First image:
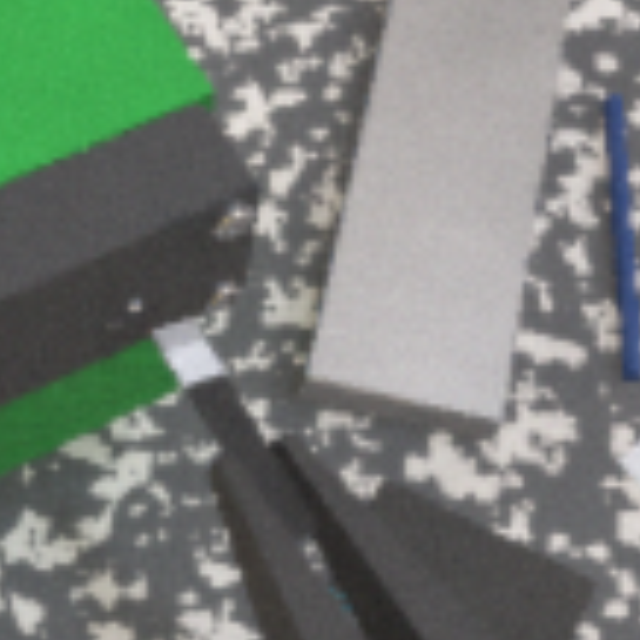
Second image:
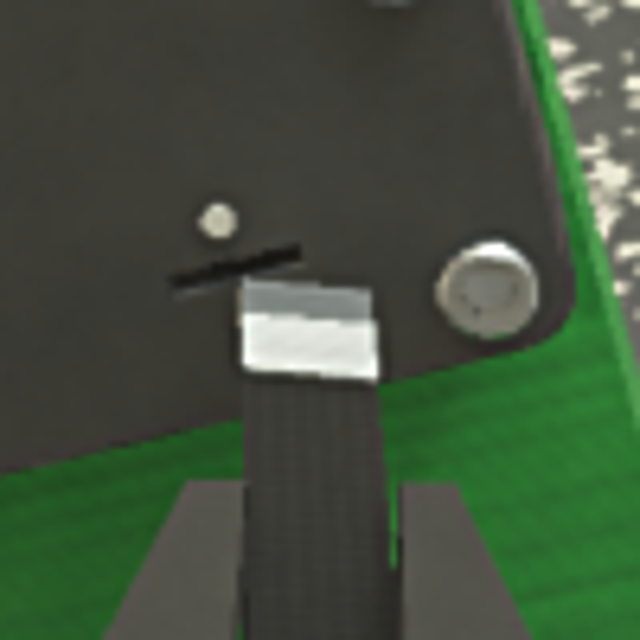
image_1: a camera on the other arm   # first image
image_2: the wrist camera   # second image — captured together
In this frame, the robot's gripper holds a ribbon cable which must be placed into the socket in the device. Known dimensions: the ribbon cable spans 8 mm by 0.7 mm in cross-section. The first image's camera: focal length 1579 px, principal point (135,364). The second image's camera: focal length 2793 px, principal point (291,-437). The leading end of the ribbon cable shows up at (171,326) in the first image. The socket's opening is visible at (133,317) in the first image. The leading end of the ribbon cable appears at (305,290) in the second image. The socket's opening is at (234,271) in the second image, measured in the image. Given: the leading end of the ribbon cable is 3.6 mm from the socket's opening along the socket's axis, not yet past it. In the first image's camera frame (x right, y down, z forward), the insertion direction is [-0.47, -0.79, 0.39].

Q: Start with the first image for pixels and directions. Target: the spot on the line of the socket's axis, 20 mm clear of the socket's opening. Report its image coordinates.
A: (197,423)
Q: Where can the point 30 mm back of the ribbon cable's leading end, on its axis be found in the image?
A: (272,490)
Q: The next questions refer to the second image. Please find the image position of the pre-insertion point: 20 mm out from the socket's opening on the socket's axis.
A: (220,431)
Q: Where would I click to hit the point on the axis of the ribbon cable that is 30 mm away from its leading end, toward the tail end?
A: (320,586)
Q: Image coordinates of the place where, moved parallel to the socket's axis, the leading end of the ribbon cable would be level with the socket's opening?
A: (306,263)
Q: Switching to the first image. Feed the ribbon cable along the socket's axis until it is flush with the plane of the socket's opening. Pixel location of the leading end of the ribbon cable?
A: (159,307)
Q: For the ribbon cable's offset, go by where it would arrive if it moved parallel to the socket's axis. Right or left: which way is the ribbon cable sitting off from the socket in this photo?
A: right
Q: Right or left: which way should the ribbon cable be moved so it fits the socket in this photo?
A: left
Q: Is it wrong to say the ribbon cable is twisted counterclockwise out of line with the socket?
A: Yes
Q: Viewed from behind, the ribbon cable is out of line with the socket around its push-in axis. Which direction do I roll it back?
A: Counterclockwise
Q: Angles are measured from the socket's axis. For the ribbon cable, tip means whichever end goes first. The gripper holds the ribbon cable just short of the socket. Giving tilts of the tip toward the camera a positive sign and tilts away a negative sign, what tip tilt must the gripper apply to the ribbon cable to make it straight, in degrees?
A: -4°
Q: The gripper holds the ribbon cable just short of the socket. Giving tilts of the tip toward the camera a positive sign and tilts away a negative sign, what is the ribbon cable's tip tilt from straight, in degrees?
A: +4°
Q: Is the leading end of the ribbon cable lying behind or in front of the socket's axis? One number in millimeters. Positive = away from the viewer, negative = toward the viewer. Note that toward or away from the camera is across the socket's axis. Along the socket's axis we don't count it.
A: 1.9
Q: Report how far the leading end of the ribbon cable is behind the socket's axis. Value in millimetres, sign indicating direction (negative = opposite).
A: 1.9
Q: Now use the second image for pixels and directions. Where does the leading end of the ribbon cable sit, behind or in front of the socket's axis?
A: In front
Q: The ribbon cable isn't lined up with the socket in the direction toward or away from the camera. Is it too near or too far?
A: Too near
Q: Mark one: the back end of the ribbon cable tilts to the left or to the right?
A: right
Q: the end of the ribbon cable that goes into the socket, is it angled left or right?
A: left
